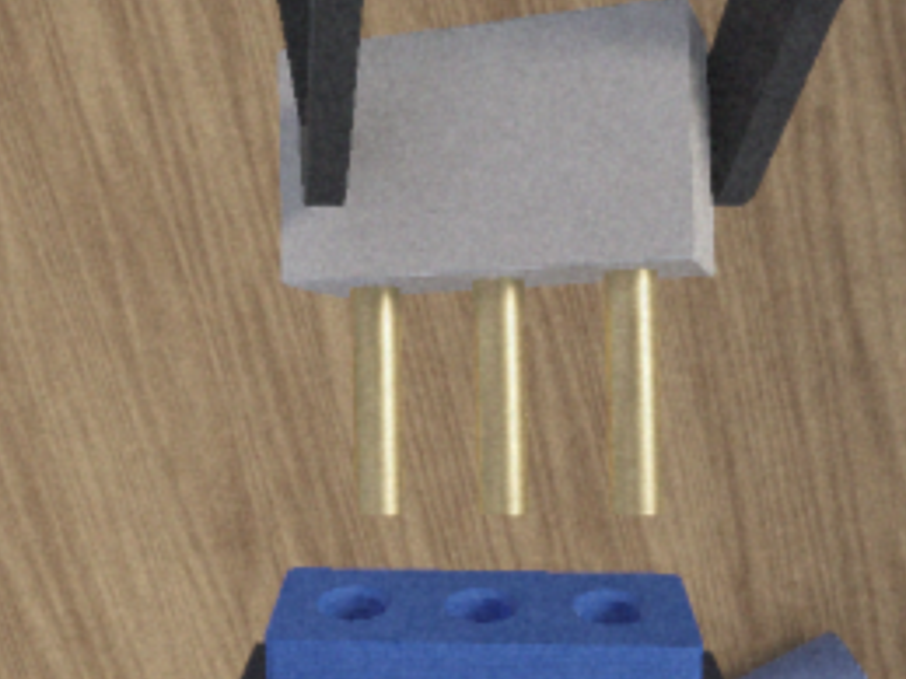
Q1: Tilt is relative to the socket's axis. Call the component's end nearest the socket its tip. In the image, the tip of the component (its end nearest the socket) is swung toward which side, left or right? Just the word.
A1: right
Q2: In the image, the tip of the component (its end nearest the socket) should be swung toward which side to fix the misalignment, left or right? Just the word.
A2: left
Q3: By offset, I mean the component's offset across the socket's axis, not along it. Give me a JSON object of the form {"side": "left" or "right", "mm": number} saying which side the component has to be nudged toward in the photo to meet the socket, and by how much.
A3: {"side": "left", "mm": 2}
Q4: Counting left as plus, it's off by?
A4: -2 mm
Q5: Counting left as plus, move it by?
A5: 2 mm
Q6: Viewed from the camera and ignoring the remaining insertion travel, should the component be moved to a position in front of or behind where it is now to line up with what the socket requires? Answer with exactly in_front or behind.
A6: behind
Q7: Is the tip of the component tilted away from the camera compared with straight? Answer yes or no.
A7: no
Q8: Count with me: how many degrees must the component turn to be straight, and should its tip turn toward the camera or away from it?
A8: 19 degrees, away from the camera.
